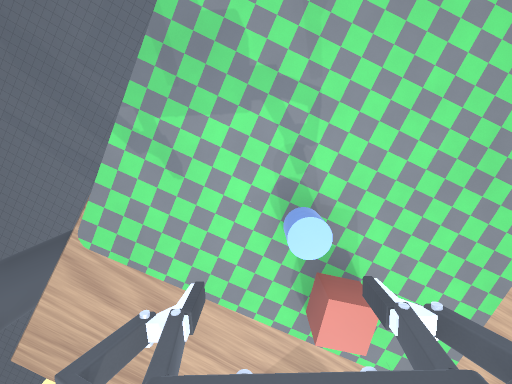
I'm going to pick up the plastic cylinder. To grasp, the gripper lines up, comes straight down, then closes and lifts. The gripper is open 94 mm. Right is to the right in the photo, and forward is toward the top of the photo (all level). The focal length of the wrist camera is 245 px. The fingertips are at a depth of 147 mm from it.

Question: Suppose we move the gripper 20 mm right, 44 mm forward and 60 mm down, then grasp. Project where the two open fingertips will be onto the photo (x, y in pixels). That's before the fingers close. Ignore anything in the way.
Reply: [243, 199] and [360, 194]

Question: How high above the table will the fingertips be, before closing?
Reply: 20 mm

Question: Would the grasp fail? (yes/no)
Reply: yes
